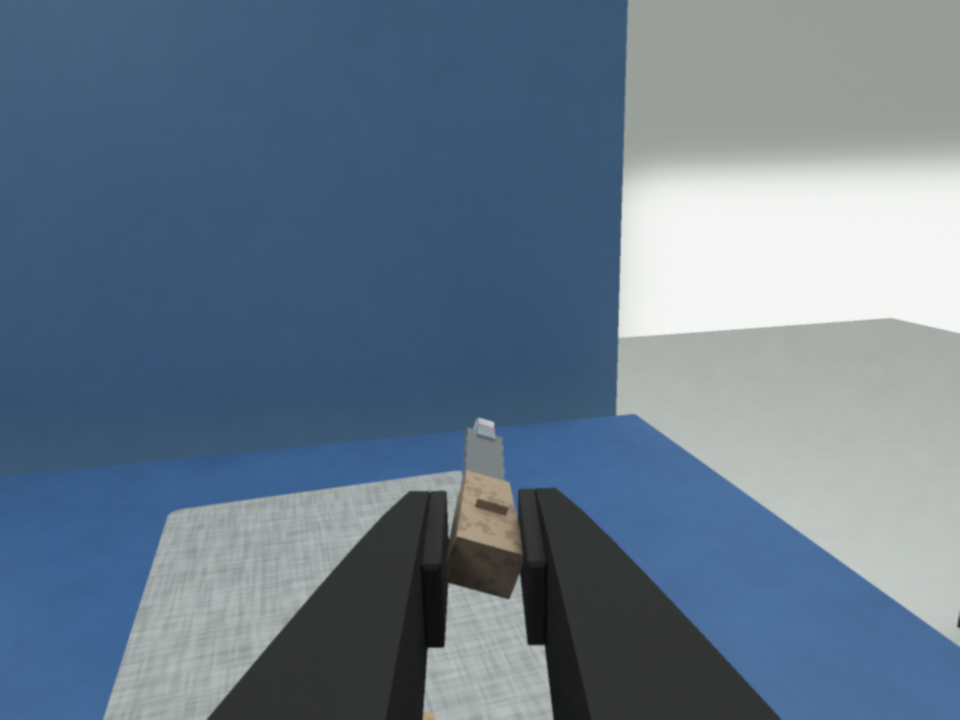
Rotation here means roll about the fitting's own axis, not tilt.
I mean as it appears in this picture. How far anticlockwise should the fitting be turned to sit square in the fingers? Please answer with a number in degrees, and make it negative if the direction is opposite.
19
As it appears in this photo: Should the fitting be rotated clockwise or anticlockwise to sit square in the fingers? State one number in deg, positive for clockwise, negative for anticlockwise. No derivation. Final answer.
-19
